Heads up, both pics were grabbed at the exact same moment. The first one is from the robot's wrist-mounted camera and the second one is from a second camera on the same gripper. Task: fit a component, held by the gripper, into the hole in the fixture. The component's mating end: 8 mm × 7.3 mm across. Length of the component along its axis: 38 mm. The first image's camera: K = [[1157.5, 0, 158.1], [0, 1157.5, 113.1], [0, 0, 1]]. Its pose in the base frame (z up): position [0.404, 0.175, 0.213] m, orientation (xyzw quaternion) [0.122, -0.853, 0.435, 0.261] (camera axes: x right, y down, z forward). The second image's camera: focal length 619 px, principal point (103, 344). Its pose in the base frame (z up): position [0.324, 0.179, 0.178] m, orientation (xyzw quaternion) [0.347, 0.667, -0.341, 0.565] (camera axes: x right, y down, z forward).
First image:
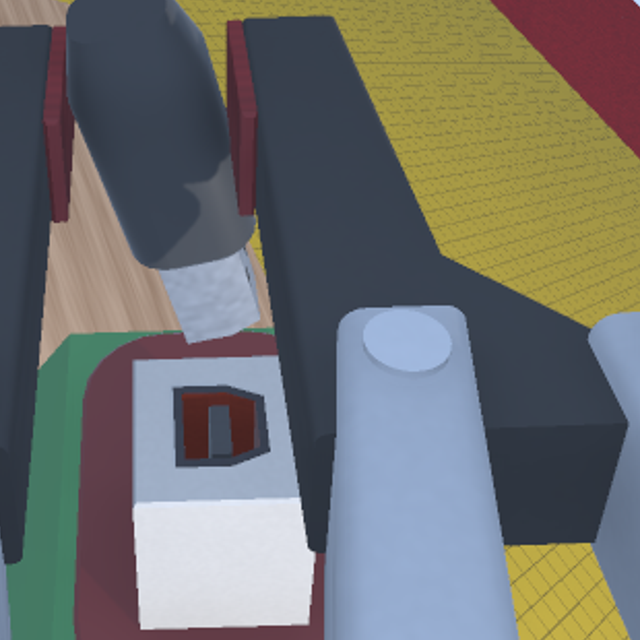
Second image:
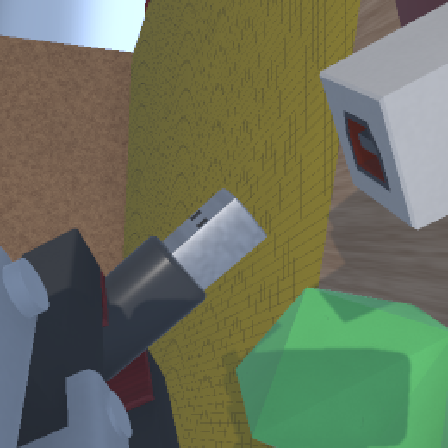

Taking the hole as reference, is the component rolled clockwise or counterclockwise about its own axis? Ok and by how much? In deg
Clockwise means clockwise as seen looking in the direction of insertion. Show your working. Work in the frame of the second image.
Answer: Across its tip, its midline runs from (229, 191) to (257, 227)
Matched to the hole, that would run from (229, 191) to (257, 227)
So it's rolled about 0°
Answer: 0 deg
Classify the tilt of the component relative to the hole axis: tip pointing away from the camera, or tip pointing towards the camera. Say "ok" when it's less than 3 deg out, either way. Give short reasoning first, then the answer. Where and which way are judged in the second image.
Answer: If it were straight, the component would be seen about 84° from end-on
It's seen about 86° from end-on
Its back end leans 86 - 84 = 2° away from the camera, so its tip points towards the camera
Answer: ok
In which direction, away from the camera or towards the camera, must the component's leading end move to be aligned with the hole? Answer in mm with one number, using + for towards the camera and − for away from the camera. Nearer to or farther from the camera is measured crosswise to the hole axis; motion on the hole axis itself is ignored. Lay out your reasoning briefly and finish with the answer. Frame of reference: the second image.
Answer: The second image: tip at (244, 209), hole at (364, 148)
The first image: tip at (222, 305), hole at (220, 424)
Let g be the gap along the axis, d the offset away from the second image's camera, and s the offset downward in the second image
s ≈ 0.0 mm
In the second image it looks 17.4 mm out along the axis: 0.96 g + 0.28 d = 17.4
In the first image it looks 11.4 mm out along the axis: 0.62 g + 0.68 d - 0.38 s = 11.4
Solving: g = 18.0 mm, d = 0.3 mm
Answer: 0.3
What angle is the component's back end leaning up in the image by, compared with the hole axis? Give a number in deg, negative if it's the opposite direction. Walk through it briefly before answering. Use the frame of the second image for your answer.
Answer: Tip at (244, 209)
20 mm back along its center line: (140, 300)
If it were straight, that would be at (121, 272)
The difference has a component of 33.1 px down in the image
At about 6.6 px/mm, that's 33.1 / 6.6 = 5.0 mm
Its back end leans asin(5.0 / 20) = 14° that way, so its tip points up in the image
Answer: -14
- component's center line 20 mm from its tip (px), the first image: (171, 166)
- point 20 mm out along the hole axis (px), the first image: (222, 292)
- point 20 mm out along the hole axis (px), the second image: (232, 216)
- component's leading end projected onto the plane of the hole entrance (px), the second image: (363, 148)
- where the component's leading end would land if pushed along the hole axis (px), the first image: (220, 423)
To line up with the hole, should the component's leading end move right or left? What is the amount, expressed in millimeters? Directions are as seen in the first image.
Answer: 0.0 mm
